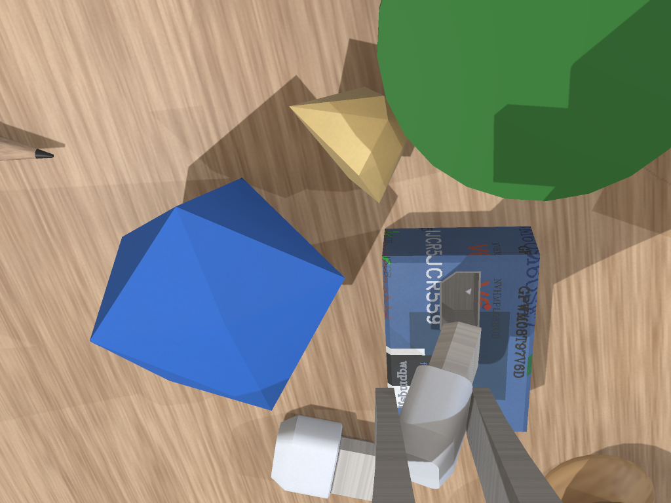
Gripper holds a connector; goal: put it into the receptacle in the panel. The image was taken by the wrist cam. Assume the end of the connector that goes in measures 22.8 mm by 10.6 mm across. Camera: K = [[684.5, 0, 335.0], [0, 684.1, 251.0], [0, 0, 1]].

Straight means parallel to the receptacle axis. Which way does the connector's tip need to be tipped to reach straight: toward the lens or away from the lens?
Away from the lens, by 25°.

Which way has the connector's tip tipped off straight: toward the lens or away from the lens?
Toward the lens, by 25°.

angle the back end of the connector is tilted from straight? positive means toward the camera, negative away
-25°

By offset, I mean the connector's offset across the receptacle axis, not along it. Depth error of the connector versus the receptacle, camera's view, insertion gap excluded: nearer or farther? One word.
farther

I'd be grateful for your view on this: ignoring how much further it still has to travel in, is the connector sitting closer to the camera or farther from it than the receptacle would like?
farther

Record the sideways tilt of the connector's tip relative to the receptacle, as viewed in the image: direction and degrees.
Right, 21°

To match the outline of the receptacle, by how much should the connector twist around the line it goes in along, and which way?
Anticlockwise, 4°.

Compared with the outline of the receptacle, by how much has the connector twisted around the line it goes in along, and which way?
Clockwise, 4°.

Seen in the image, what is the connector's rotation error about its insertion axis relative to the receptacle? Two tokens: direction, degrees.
clockwise 4
